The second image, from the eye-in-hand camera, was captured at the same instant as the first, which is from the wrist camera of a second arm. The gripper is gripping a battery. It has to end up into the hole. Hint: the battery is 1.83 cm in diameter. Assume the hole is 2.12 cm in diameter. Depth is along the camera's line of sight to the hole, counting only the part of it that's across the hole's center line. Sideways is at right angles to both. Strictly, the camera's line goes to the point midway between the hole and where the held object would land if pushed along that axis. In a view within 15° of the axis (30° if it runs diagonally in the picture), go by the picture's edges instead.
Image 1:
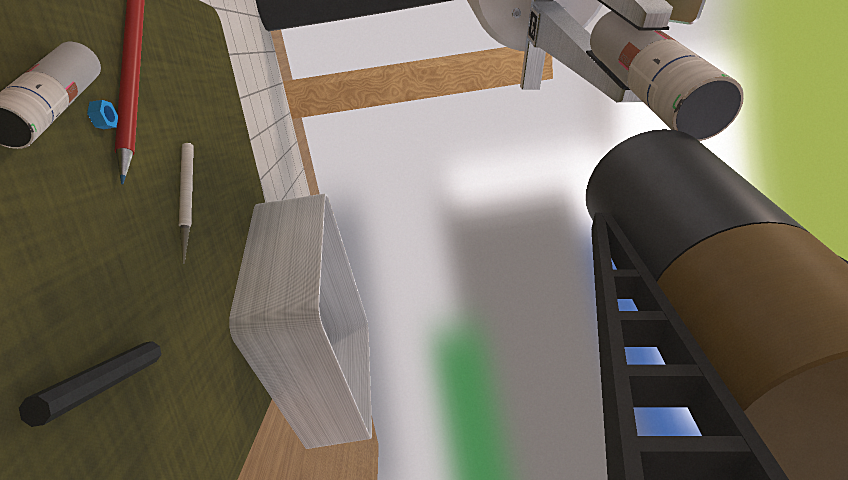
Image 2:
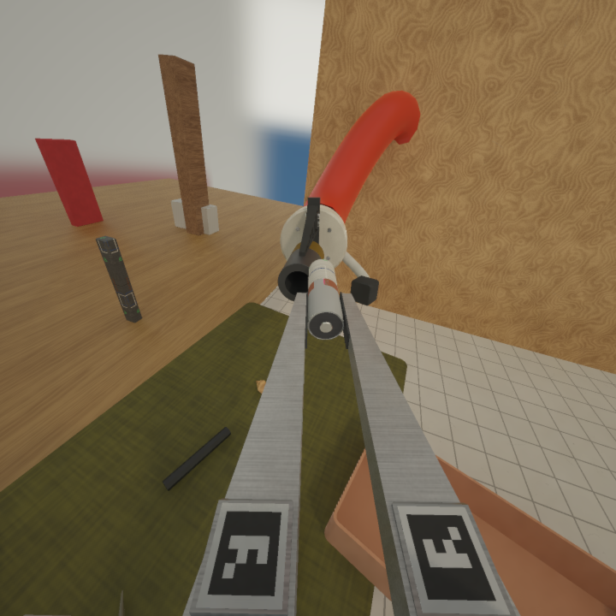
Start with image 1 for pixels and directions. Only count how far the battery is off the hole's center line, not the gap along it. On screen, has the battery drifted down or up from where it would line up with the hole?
Up

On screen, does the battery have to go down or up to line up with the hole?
Down

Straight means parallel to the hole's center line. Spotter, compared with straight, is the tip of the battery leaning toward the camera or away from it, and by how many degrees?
Away from the camera, 6.8°

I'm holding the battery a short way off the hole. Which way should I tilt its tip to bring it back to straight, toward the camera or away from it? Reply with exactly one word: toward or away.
toward

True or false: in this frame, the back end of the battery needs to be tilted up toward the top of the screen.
False
